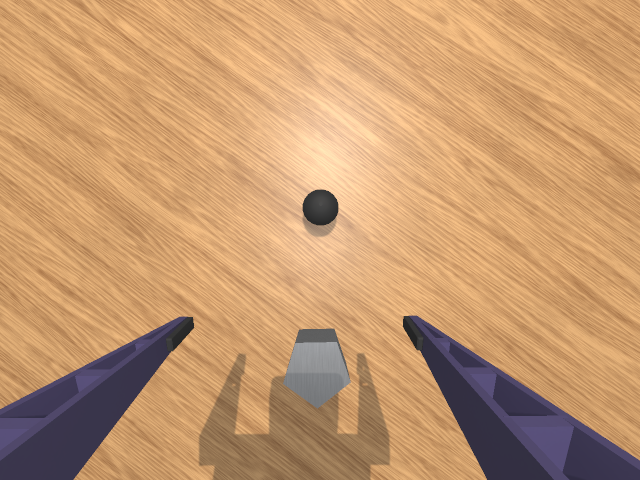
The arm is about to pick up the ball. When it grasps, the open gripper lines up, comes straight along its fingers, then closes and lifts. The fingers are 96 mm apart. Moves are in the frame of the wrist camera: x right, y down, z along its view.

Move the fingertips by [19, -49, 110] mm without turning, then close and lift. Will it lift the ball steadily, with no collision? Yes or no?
No
